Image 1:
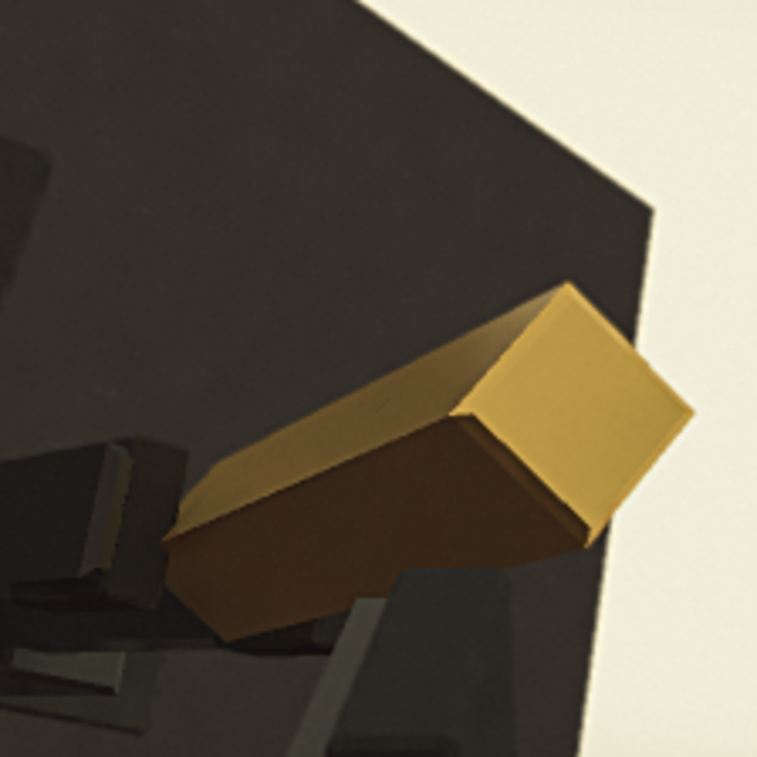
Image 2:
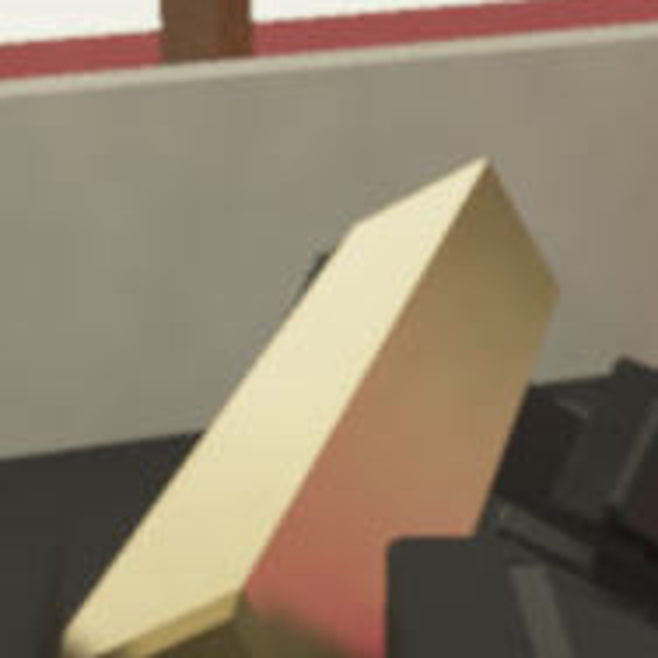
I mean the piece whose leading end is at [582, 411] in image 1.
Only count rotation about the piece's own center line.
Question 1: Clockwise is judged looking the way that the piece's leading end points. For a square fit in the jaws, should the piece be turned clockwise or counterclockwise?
Clockwise

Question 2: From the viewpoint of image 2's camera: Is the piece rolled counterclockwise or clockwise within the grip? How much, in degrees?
Counterclockwise, 31 deg

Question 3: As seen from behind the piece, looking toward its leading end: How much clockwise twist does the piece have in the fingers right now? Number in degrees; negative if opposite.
-31

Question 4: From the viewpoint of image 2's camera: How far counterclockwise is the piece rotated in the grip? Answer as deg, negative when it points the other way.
+31
